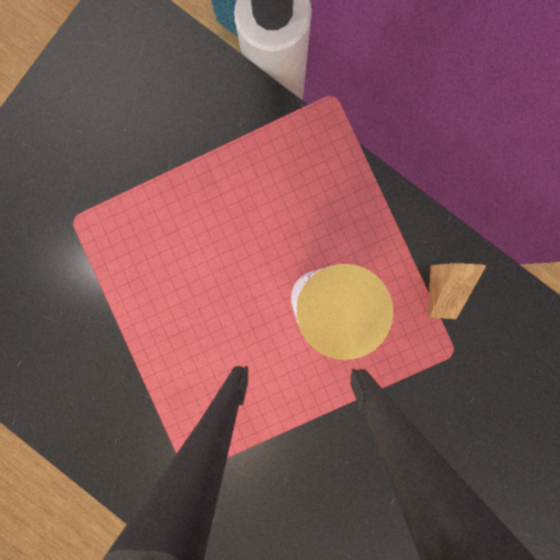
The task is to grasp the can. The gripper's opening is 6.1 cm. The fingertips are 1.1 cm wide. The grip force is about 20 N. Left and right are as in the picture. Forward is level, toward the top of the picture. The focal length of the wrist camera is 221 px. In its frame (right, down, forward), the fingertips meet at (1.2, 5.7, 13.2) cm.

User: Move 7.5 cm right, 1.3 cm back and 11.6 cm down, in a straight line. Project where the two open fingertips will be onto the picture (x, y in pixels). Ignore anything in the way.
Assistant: (332, 341) and (387, 342)

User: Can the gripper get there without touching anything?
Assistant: Yes.

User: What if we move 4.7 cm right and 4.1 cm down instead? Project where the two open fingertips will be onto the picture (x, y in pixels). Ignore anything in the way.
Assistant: (316, 351) and (395, 353)

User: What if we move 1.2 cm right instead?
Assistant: (268, 373) and (371, 376)

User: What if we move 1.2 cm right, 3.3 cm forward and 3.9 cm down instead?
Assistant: (272, 310) and (351, 311)

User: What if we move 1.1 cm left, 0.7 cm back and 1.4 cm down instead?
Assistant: (236, 375) and (328, 377)
